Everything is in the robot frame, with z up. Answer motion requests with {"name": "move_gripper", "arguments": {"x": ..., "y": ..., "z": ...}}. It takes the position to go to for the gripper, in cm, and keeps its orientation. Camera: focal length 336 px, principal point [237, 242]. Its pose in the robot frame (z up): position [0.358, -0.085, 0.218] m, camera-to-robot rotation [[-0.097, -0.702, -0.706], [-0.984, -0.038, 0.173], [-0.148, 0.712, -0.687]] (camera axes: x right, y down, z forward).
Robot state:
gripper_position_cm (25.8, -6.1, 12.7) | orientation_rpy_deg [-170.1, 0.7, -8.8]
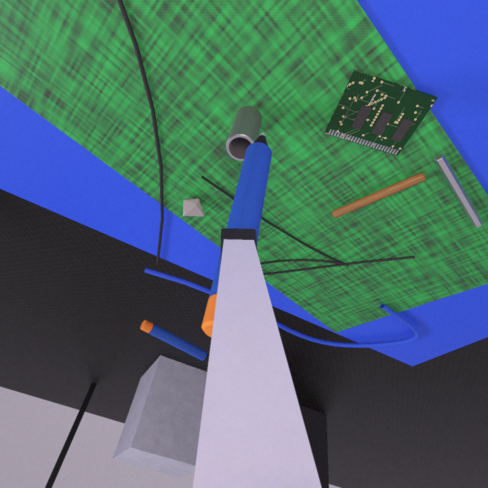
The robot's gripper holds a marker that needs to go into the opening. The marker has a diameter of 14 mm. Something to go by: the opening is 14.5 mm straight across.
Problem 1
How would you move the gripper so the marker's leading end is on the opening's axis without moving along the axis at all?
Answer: {"name": "move_gripper", "arguments": {"x": 24.9, "y": -4.7, "z": 12.7}}

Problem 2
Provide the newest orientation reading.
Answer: [-170.1, 0.7, -8.8]

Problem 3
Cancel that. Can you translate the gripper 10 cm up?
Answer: {"name": "move_gripper", "arguments": {"x": 25.8, "y": -6.1, "z": 22.7}}
